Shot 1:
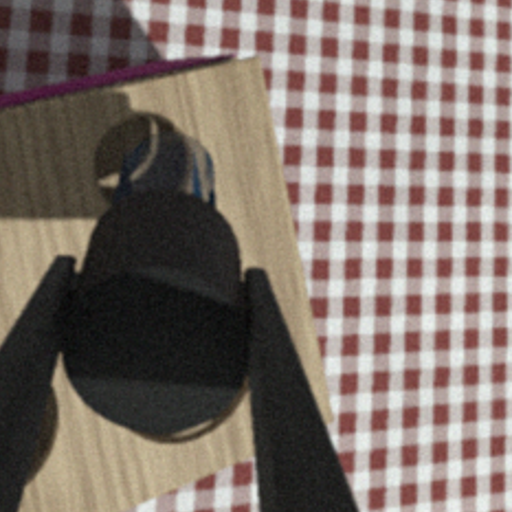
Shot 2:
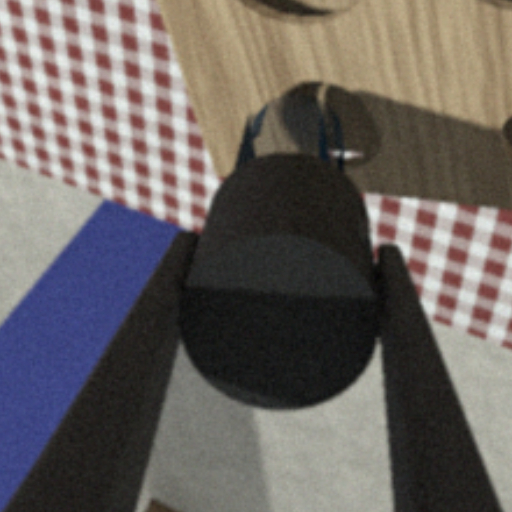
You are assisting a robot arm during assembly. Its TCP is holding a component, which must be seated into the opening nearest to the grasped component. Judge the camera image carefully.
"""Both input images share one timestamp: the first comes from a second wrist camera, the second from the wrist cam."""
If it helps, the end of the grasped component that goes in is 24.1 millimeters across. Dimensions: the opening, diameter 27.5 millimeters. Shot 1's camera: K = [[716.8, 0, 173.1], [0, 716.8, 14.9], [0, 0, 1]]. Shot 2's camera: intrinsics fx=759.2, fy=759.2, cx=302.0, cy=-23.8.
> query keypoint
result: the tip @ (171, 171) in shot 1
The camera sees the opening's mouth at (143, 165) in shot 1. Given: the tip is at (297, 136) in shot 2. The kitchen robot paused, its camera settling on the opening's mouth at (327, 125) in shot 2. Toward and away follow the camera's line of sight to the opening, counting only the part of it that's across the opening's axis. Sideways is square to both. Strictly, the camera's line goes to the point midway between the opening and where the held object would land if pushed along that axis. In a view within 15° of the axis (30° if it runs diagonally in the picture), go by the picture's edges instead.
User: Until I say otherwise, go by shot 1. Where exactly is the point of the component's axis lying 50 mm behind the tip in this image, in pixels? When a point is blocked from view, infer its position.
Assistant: (162, 275)

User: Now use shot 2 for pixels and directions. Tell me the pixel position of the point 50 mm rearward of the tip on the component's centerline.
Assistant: (286, 243)

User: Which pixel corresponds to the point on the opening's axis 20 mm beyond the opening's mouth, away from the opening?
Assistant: (299, 177)

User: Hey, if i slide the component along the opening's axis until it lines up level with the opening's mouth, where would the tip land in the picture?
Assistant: (308, 117)

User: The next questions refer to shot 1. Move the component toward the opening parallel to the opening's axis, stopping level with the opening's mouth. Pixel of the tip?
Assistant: (162, 168)

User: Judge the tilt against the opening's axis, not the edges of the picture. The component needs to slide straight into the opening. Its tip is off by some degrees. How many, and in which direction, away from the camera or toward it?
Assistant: 12 degrees, away from the camera.

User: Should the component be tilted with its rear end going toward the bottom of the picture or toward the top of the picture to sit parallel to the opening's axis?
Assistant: up

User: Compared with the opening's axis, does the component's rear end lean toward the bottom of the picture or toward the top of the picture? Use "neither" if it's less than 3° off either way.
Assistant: down

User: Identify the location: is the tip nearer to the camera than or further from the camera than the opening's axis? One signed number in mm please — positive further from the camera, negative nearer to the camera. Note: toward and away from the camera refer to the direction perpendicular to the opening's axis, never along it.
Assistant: 5.7

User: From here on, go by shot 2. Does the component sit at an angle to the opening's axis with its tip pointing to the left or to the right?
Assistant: left

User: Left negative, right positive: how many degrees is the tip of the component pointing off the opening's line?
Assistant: -11°

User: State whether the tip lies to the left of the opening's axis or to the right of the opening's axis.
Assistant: left

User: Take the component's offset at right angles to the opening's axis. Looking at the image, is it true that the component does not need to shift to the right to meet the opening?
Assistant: No
